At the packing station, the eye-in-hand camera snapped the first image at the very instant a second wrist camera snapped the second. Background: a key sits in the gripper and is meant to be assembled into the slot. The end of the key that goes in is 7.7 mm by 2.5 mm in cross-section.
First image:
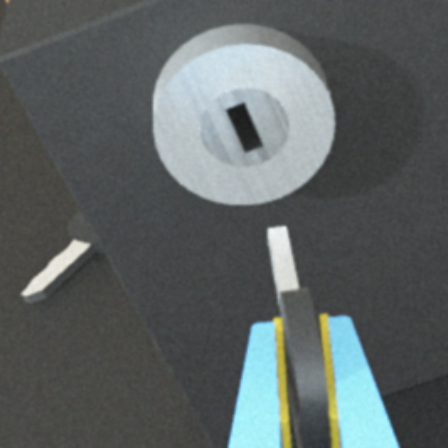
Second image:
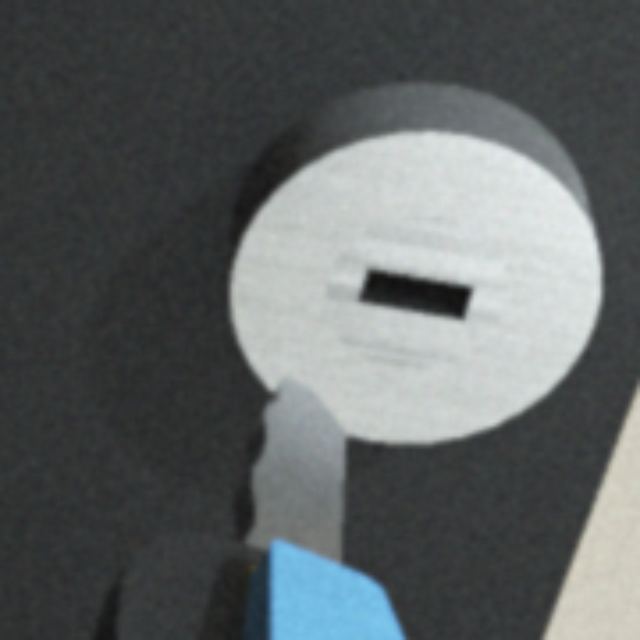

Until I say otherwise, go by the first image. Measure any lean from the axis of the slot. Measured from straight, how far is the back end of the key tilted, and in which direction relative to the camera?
4°, away from the camera
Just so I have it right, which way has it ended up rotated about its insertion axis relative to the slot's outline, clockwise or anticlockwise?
Clockwise
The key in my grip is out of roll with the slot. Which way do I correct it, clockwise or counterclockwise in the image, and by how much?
Counterclockwise, by 16°.
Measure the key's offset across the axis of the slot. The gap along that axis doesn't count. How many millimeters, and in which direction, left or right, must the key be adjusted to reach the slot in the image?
2.5 mm, left
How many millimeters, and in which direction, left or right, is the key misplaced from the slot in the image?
2.5 mm, right
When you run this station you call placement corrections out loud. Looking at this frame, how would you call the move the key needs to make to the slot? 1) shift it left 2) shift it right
1
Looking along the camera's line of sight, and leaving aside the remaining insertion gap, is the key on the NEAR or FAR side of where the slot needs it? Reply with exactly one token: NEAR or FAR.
FAR
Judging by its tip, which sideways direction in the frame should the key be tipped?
Right
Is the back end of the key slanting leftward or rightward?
It slants rightward.
